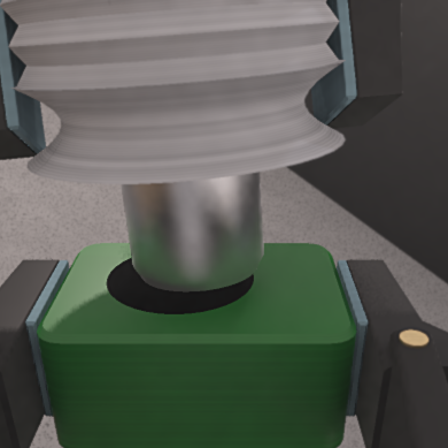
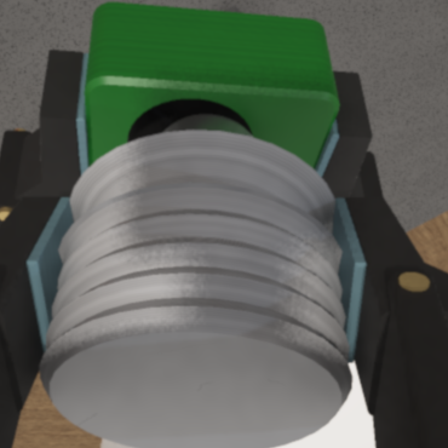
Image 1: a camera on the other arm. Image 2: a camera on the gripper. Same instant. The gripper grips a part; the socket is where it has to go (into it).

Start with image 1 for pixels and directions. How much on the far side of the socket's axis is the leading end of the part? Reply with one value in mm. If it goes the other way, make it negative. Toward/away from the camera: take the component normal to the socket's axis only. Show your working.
Image 1: tip at [199, 268], socket at [180, 277]
Image 2: tip at [207, 152], socket at [190, 144]
Let g be the gap along the axis, d the offset away from image 1's camera, and s the offset to the right in image 1
s ≈ 3.9 mm
In image 1 it looks 1.7 mm out along the axis: 0.89 g + 0.45 d - 0.01 s = 1.7
In image 2 it looks 2.0 mm out along the axis: 0.74 g - 0.67 d + 0.01 s = 2.0
Solving: g = 2.2 mm, d = -0.5 mm
So: -0.5

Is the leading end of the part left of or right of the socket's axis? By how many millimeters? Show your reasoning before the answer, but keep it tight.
Tip at [199, 268], socket at [180, 277]
Gap along the axis ≈ 2.2 mm
Pushed straight in, it lands at [199, 277]
Its miss has a component of 19.1 px right
Scale that way ≈ 4.86 px/mm
Offset = 19.1 / 4.86 = 3.9 mm
So: 3.9 mm right

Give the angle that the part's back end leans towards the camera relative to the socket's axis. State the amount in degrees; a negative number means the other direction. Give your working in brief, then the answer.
If it were straight, the part would be seen about 64° from end-on
It's seen about 69° from end-on
Its back end leans 69 - 64 = 5° away from the camera, so its tip points towards the camera
So: -5

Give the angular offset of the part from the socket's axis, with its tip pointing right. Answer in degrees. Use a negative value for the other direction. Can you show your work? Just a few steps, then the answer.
Tip at [199, 268]
30 mm back along its center line: [184, 114]
If it were straight, that would be at [194, 116]
The difference has a component of 10.3 px left
At about 5.54 px/mm, that's 10.3 / 5.54 = 1.9 mm
Its back end leans asin(1.9 / 30) = 4° that way, so its tip points right
So: 4
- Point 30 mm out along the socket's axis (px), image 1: [173, 128]
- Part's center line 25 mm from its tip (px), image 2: [203, 233]
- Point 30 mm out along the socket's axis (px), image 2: [192, 249]
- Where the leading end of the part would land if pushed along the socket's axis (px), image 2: [206, 145]
